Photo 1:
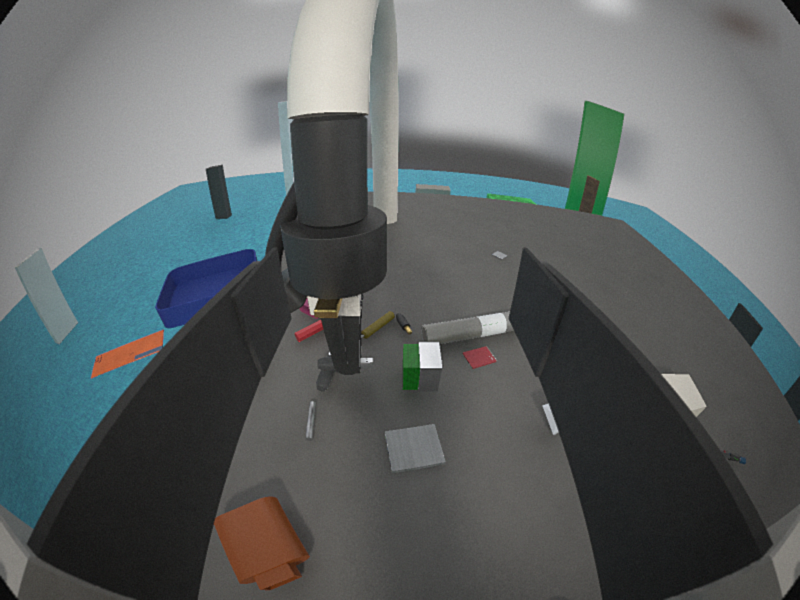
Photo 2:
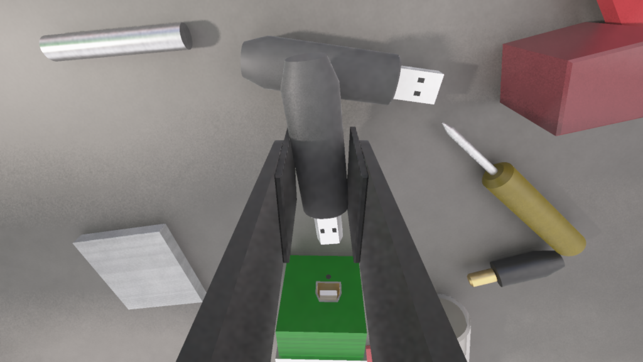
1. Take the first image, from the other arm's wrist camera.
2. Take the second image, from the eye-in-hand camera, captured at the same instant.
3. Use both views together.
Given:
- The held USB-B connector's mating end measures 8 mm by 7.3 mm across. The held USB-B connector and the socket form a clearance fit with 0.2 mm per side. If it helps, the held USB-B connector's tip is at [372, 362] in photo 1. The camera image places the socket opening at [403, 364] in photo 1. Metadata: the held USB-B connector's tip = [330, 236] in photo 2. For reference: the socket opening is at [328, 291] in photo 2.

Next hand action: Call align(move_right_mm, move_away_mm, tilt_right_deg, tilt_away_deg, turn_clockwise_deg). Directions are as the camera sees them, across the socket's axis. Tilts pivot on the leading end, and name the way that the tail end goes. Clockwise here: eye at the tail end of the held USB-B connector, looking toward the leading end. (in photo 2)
align(-0.2, 1.8, 7, 2, 0)
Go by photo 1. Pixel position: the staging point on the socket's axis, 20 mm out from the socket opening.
[382, 364]
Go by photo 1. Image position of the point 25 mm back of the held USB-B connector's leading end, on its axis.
[346, 363]
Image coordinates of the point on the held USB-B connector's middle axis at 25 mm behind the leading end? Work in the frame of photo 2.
[321, 168]
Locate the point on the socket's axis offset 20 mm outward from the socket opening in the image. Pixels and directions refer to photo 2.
[329, 252]
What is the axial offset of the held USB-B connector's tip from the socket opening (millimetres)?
29 mm
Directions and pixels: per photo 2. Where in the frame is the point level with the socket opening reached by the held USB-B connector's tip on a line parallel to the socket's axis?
[328, 295]
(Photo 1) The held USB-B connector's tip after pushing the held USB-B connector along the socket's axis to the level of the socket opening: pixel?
[403, 363]
